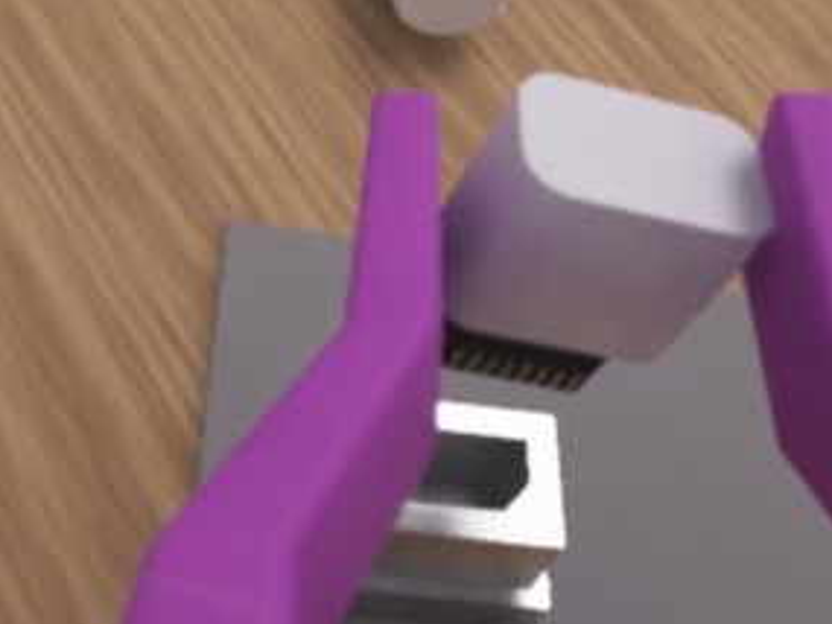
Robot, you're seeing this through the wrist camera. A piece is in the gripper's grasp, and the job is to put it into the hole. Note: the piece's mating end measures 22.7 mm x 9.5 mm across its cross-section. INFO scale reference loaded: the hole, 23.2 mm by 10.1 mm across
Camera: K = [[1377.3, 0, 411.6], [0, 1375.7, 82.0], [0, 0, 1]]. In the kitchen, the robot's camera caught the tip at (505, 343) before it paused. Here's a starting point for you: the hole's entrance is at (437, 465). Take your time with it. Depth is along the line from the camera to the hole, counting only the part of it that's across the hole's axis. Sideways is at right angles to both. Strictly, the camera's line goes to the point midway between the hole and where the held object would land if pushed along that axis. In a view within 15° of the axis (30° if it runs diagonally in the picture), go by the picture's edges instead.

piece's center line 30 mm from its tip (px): (626, 182)
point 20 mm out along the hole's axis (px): (483, 378)
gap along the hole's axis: 21.0 mm
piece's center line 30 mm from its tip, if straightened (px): (594, 174)
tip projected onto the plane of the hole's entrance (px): (455, 436)
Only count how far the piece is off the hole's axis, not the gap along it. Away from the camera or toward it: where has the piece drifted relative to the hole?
Away from it
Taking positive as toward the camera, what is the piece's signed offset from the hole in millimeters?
-4.8 mm
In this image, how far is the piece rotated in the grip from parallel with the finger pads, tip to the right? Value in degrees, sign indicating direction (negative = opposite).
-20
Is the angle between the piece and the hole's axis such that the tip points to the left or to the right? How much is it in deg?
left, 6°
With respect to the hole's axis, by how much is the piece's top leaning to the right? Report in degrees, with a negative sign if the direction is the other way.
6
